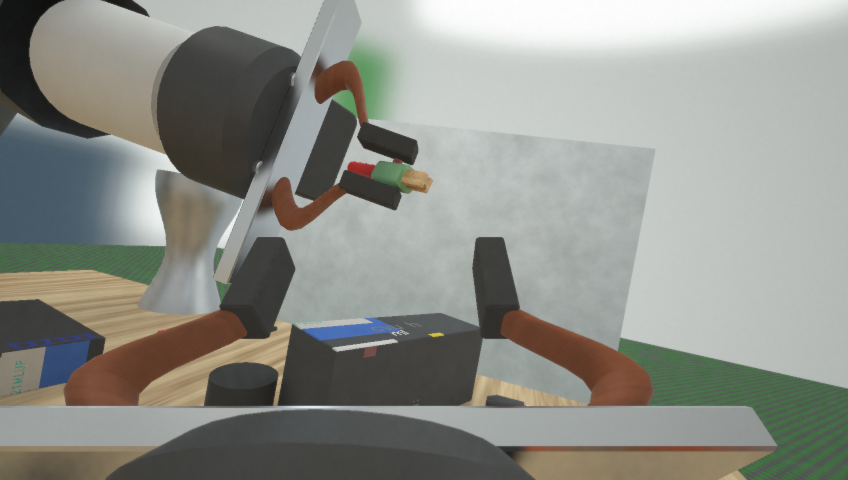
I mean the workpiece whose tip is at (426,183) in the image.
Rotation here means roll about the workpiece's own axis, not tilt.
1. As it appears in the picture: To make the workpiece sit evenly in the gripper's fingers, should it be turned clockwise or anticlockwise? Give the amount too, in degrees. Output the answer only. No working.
9 degrees anticlockwise
